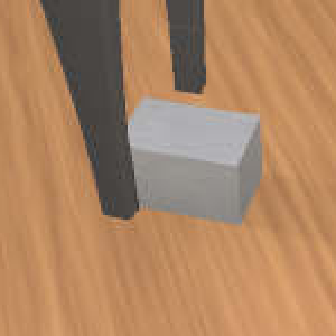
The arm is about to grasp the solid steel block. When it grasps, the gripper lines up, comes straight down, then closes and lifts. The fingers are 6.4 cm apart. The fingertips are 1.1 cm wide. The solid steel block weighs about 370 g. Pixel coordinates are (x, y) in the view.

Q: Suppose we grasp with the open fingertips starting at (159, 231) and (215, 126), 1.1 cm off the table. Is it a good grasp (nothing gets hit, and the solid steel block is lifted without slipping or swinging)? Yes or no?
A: Yes
